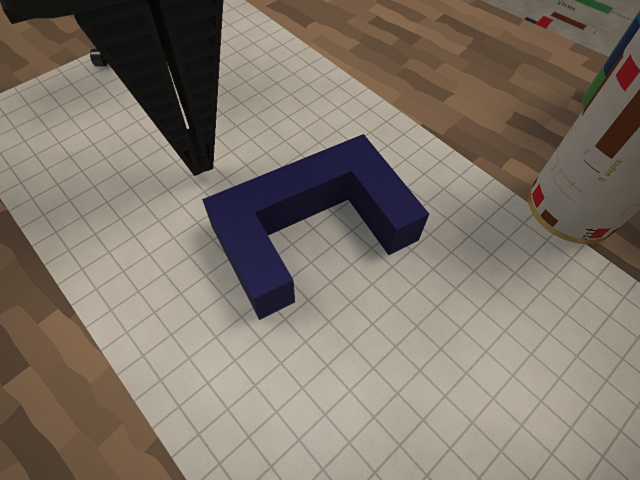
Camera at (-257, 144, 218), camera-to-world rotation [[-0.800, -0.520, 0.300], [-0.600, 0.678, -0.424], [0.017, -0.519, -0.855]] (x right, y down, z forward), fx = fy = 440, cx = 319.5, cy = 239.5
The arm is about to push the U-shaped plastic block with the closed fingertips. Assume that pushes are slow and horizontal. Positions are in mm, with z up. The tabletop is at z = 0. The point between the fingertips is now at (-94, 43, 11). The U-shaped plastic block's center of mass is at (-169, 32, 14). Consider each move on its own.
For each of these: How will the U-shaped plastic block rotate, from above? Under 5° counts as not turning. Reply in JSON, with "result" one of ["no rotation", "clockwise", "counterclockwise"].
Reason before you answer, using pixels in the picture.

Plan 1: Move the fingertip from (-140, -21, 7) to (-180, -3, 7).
Center of mass: (309, 211)
Path: (322, 142) to (357, 189)
Looking along the push, its line passes 36 mm left of the center of mass.
Pushing on the left turns it clockwise.
Answer: {"result": "clockwise"}

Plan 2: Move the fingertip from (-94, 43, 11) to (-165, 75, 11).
Center of mass: (309, 211)
Path: (199, 165) to (252, 263)
Looking along the push, its line passes 41 mm right of the center of mass.
Pushing on the right turns it counterclockwise.
Answer: {"result": "counterclockwise"}

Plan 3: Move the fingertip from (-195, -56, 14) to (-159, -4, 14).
Center of mass: (309, 211)
Path: (425, 140) to (331, 163)
Looking along the push, its line passes 29 mm right of the center of mass.
Pushing on the right turns it counterclockwise.
Answer: {"result": "counterclockwise"}
